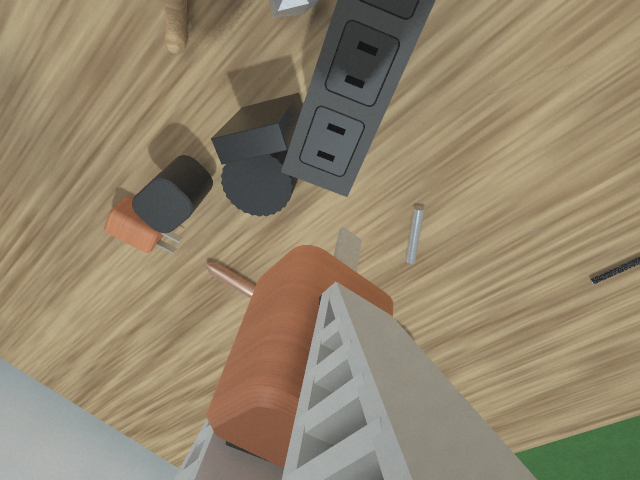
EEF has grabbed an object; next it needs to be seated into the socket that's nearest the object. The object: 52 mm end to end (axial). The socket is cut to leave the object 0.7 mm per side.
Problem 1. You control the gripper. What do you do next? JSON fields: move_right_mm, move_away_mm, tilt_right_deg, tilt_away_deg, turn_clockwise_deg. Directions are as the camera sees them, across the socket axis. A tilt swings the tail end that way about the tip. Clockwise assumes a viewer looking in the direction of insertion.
{"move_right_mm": -9.3, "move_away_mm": 3.1, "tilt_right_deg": 1, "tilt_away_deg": -9, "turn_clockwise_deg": -20}
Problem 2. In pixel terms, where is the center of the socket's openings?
(330, 142)
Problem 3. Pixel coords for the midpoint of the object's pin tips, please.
(335, 246)
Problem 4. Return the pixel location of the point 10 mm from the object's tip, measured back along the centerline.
(329, 273)
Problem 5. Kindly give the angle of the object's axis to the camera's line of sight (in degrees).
44
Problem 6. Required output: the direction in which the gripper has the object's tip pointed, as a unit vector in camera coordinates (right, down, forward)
[0.18, -0.66, 0.73]
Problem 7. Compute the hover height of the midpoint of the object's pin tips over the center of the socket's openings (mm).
79.0
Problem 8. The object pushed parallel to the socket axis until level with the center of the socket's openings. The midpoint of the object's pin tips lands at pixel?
(354, 141)
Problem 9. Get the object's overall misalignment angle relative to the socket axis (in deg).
9
